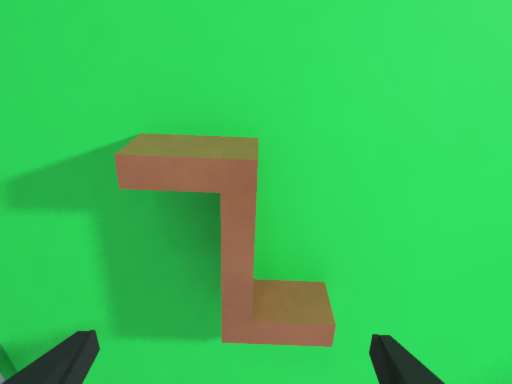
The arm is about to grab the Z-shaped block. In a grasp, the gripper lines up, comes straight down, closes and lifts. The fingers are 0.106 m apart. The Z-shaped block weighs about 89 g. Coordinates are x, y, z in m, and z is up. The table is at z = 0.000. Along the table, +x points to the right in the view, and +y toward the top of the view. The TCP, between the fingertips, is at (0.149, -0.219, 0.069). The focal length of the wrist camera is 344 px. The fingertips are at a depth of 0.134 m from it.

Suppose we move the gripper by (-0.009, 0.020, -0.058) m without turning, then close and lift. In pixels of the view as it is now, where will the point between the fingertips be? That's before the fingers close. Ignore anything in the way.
(223, 223)

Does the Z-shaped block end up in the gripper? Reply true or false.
true

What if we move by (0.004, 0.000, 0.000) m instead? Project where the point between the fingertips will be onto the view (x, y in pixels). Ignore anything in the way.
(244, 341)

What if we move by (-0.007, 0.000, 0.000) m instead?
(216, 340)
